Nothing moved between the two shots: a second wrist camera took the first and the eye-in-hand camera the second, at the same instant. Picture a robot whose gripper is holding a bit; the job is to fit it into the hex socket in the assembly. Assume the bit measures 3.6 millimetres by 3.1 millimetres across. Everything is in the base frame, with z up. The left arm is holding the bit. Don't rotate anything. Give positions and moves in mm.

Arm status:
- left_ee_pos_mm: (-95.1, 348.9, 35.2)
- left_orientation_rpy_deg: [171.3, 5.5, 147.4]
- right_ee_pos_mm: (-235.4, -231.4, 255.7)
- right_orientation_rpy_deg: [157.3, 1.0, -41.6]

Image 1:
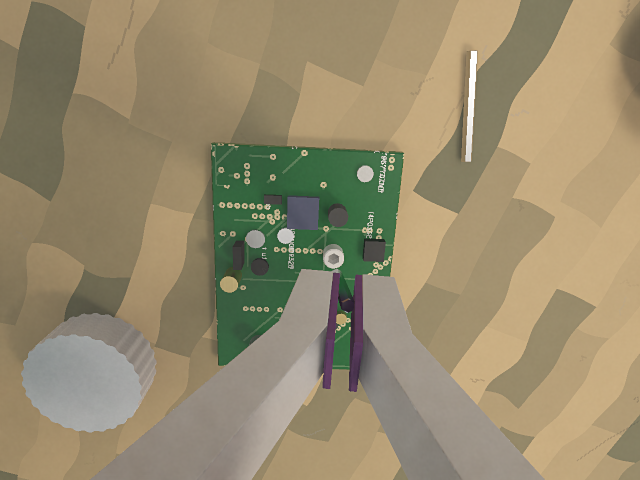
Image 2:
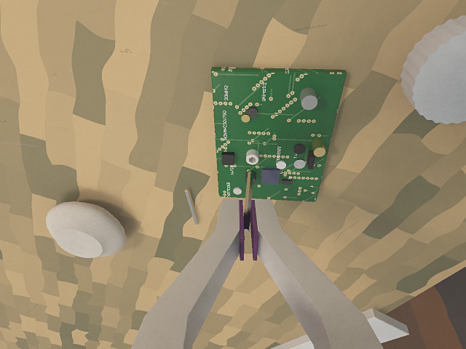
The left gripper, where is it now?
(-95.1, 348.9, 35.2)
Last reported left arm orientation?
[171.3, 5.5, 147.4]
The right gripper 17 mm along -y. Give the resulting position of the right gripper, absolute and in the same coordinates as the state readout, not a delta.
(-235.4, -248.4, 255.7)
